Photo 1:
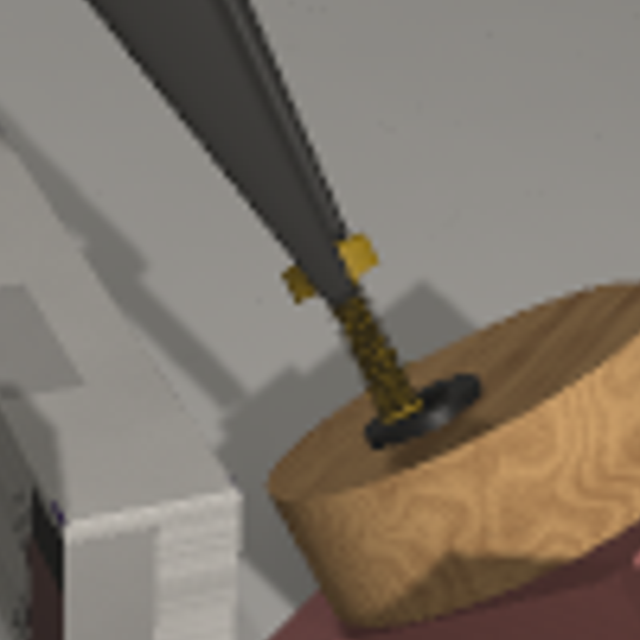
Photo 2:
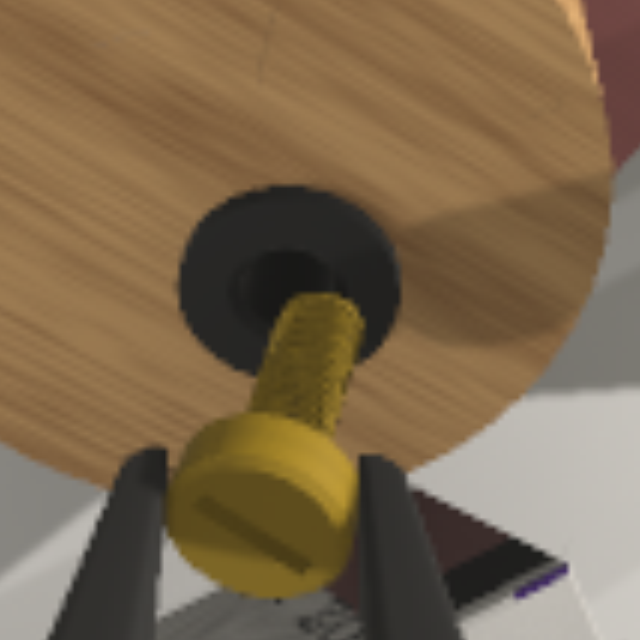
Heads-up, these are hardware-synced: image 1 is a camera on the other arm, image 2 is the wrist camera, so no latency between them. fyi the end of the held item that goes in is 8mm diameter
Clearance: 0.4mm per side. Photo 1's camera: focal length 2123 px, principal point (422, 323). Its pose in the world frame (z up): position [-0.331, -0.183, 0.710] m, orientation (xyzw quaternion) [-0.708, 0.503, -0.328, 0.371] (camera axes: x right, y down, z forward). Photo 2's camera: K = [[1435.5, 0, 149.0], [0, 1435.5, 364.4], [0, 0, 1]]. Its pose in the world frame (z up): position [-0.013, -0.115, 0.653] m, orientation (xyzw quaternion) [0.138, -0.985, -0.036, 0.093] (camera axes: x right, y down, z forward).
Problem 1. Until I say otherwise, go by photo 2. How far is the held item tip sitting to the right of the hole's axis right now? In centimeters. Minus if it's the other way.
0.3
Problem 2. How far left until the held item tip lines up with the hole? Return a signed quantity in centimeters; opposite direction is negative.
0.3
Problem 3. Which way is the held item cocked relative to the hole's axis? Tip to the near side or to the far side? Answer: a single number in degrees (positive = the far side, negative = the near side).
0
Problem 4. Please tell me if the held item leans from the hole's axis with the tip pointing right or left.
Right
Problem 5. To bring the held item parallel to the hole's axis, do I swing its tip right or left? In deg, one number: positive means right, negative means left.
-7
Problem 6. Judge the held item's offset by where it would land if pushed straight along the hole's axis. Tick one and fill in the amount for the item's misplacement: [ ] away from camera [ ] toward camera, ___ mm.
Away from camera, 2 mm
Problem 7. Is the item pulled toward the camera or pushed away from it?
pushed
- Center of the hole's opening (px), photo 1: (419, 403)
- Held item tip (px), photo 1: (402, 413)
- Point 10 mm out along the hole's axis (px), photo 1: (391, 350)
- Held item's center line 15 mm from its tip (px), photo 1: (361, 329)
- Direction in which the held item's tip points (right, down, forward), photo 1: [0.44, 0.90, 0.06]
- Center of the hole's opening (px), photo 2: (287, 295)
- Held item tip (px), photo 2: (321, 324)
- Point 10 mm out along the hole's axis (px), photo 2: (279, 360)
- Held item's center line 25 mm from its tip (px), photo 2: (264, 500)
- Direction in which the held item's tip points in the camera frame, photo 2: [0.27, -0.59, 0.76]
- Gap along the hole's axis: 0.1 cm
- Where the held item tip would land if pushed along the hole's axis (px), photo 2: (322, 320)
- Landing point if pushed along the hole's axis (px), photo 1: (404, 416)
